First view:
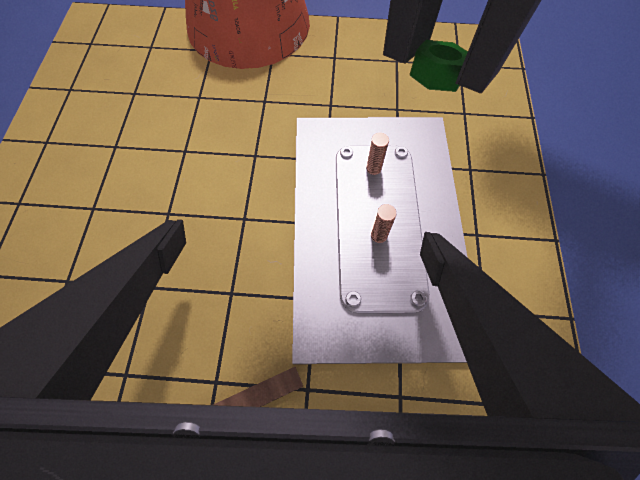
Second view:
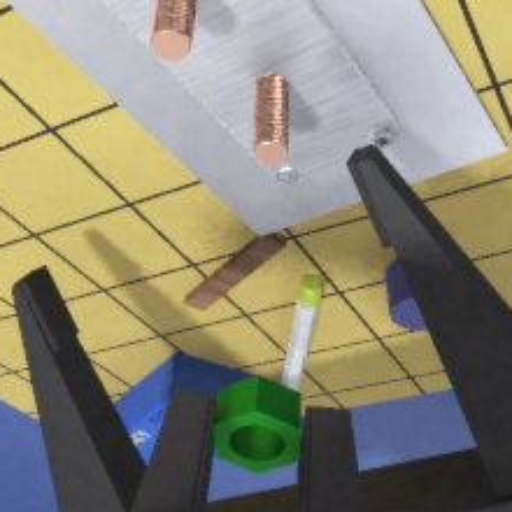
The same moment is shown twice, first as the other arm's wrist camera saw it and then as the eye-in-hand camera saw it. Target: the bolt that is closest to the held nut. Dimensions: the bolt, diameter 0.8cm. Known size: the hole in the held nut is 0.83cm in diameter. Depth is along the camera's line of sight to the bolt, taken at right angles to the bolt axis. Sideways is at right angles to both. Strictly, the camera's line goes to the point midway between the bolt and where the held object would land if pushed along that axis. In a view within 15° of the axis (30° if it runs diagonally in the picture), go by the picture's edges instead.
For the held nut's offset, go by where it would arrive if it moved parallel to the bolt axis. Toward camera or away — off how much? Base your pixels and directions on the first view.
9 mm away from the camera.

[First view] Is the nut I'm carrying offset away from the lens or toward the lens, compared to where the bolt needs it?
It's offset away from the lens.

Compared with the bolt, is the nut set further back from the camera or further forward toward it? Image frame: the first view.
Further back

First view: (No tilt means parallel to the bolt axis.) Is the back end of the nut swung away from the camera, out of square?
Yes

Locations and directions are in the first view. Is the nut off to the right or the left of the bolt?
It's off to the right.

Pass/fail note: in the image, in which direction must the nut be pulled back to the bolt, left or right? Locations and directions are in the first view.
Left

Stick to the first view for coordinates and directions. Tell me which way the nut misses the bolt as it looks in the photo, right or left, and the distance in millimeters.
Right, 1 millimeter
